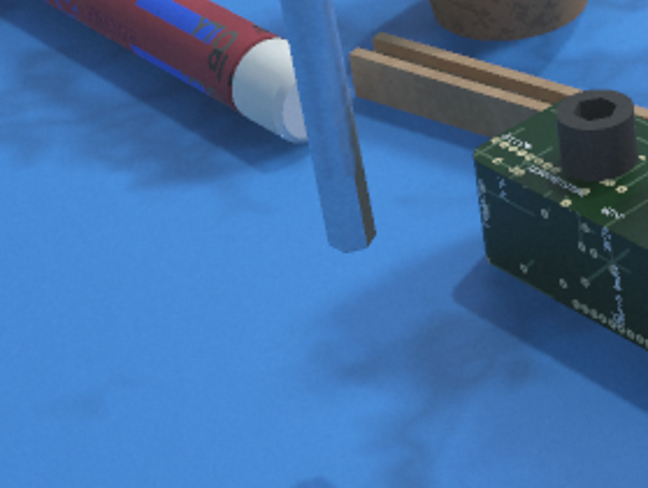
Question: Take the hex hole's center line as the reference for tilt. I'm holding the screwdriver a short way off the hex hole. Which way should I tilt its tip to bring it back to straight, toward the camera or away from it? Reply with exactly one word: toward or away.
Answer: away
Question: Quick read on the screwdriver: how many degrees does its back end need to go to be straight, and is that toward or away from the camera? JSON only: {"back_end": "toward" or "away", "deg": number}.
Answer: {"back_end": "toward", "deg": 2}
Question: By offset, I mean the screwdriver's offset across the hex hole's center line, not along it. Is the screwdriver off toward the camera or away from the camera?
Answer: toward the camera
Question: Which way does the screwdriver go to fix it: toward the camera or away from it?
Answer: Away from the camera, 24.7 mm.
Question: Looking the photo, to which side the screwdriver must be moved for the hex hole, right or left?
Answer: Right
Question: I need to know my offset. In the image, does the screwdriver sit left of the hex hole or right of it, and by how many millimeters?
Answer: Left of it, 30.4 mm
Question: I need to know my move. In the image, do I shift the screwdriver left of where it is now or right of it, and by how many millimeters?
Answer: Right of it, 30.4 mm
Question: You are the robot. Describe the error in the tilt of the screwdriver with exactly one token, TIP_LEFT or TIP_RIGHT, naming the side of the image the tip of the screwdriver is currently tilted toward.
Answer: TIP_RIGHT
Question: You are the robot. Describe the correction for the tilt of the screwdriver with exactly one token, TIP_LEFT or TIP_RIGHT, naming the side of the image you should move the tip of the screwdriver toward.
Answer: TIP_LEFT
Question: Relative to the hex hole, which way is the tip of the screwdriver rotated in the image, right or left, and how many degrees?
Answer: Right, 2 degrees
